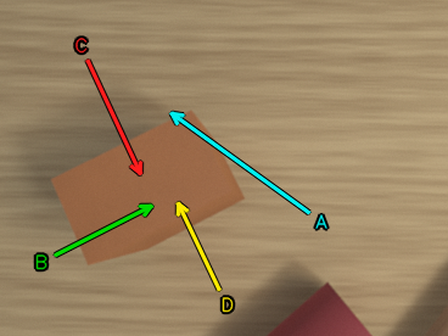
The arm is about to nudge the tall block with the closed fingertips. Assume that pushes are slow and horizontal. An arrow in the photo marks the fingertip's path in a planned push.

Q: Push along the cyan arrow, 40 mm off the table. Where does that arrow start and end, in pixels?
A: From (308, 212) to (172, 113)

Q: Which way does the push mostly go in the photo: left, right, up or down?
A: left

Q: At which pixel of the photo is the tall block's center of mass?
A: (165, 190)

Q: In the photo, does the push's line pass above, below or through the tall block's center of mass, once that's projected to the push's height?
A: Above it

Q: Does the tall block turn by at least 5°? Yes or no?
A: Yes
